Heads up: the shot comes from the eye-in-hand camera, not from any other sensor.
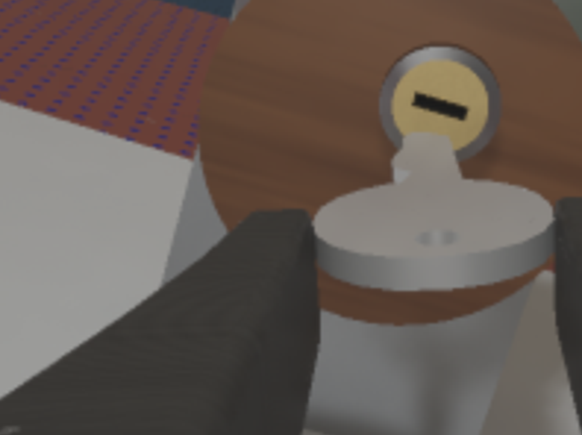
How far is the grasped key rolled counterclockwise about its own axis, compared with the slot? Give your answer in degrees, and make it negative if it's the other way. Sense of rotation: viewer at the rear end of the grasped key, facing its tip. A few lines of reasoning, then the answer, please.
Across its tip, its midline runs from (408, 140) to (426, 139)
Matched to the slot, that would run from (408, 137) to (426, 142)
So it's rolled about 20° counterclockwise
Answer: 20

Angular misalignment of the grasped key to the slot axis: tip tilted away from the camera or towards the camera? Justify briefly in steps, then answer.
Tip at (417, 139)
30 mm back along its center line: (430, 212)
If it were straight, that would be at (413, 231)
The difference has a component of 18.3 px towards the camera
At about 9.48 px/mm, that's 18.3 / 9.48 = 1.9 mm
Its rear end leans asin(1.9 / 30) = 4° that way, so its tip points away from the camera
Answer: away

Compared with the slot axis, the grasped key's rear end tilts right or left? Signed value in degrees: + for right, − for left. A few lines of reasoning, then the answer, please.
Tip at (417, 139)
30 mm back along its center line: (430, 212)
If it were straight, that would be at (413, 231)
The difference has a component of 17.0 px right
At about 10.12 px/mm, that's 17.0 / 10.12 = 1.7 mm
Its rear end leans asin(1.7 / 30) = 3° that way, so its tip points left
Answer: 3

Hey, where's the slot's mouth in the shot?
(440, 106)

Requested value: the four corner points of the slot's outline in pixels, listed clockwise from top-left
(415, 91), (469, 107), (464, 121), (411, 105)

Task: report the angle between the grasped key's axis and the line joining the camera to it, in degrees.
14 degrees

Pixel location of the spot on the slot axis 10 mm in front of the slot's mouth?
(441, 126)

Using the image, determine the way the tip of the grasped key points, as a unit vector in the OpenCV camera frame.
[-0.06, -0.16, 0.98]

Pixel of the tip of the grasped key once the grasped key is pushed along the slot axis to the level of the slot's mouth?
(418, 110)

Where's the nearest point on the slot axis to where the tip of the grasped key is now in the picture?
(441, 135)
